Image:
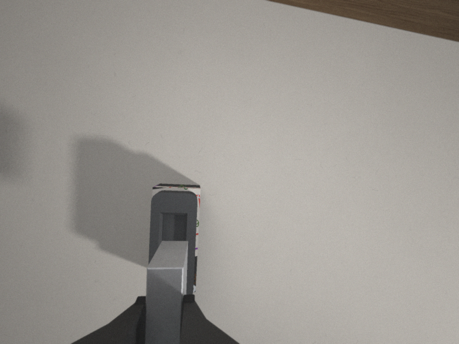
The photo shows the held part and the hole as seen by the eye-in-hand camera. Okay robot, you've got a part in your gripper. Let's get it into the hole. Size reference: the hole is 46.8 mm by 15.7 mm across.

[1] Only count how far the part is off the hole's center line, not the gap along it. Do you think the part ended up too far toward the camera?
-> No
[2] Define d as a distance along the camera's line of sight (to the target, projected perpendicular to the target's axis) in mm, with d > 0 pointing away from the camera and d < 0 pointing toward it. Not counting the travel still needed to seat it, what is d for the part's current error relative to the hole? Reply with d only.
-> 3
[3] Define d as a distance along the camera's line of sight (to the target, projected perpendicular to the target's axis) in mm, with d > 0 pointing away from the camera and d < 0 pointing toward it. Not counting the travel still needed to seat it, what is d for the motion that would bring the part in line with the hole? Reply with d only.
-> -3
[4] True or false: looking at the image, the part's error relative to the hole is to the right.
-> True
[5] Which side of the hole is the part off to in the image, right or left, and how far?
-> Right, 6 mm
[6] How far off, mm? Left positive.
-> -6 mm
